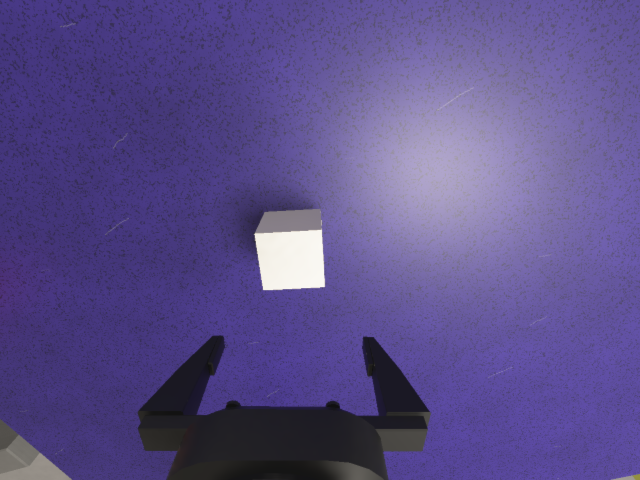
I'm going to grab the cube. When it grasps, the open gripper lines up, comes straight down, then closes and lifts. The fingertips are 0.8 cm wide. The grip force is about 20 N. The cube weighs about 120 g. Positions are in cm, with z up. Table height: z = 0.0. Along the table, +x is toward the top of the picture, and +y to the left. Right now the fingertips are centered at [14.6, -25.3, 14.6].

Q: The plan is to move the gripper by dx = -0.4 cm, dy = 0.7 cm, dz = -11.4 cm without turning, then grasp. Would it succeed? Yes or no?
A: Yes

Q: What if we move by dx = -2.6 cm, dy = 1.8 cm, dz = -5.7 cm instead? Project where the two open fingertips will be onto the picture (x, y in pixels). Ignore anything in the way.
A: [226, 312] and [325, 313]

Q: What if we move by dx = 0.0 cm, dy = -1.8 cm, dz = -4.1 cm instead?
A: [271, 294] and [382, 295]
